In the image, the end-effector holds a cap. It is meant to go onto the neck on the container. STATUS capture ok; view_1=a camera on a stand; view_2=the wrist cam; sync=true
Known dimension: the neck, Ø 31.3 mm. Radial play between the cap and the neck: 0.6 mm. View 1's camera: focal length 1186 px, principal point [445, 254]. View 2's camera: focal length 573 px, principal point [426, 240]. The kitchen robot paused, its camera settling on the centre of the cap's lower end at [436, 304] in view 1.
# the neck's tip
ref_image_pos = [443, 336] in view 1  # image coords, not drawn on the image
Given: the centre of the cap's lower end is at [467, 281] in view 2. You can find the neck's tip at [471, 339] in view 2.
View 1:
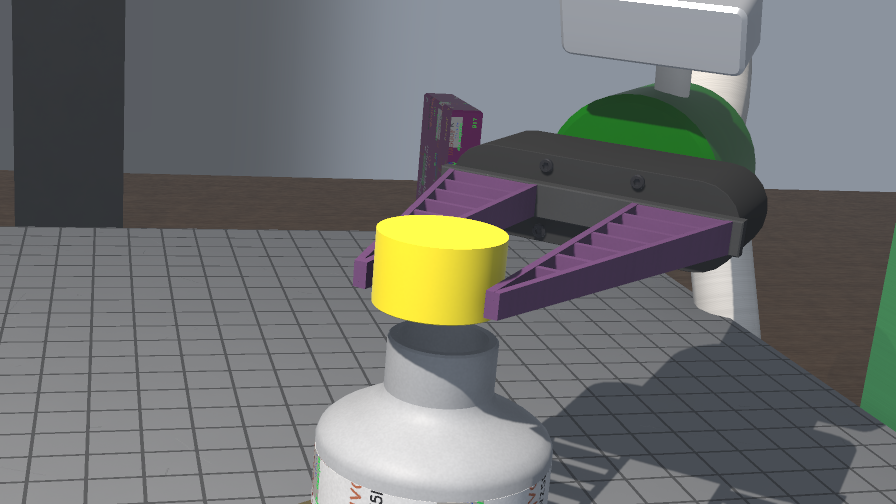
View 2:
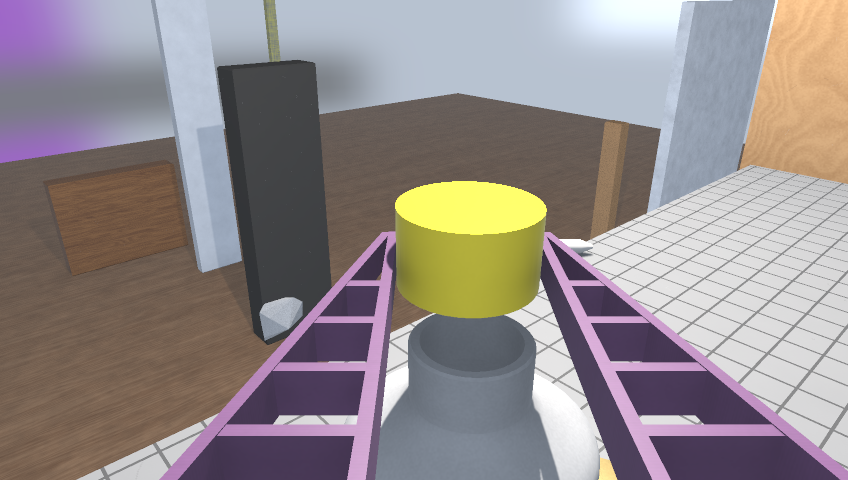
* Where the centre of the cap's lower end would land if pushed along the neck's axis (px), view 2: [465, 321]
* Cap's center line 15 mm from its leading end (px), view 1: [441, 251]

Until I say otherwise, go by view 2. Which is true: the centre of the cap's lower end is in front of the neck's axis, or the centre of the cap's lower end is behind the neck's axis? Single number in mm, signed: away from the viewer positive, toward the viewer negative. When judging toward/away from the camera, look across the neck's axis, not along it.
8.2
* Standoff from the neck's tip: 11.7 mm
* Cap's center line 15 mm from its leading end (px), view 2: [469, 226]
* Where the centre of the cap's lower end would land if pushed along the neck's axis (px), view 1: [433, 345]

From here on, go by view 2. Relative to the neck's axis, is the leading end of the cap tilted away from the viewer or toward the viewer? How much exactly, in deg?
0°

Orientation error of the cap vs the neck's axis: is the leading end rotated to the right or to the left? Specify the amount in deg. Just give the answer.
0°

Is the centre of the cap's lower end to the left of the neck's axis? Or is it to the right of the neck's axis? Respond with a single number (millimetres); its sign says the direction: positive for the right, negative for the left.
-1.7

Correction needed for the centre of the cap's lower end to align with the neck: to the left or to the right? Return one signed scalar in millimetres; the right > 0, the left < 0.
1.7
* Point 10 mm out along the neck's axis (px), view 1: [446, 302]

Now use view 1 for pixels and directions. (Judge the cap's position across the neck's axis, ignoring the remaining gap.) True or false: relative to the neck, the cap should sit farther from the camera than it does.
True

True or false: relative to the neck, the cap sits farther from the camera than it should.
False
